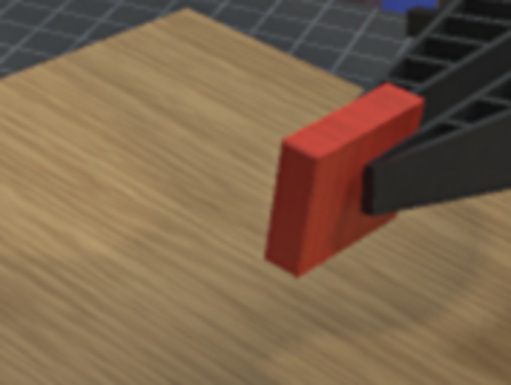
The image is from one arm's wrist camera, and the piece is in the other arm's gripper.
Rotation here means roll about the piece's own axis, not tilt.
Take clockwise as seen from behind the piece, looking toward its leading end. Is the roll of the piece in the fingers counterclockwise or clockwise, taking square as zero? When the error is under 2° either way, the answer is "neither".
Counterclockwise
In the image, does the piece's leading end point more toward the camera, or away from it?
Toward
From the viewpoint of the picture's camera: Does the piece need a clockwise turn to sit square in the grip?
No
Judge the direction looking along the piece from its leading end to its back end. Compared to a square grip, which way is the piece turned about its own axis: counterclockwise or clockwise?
Clockwise
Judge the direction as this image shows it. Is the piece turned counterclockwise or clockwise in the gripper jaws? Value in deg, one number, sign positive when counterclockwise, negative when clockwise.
-13
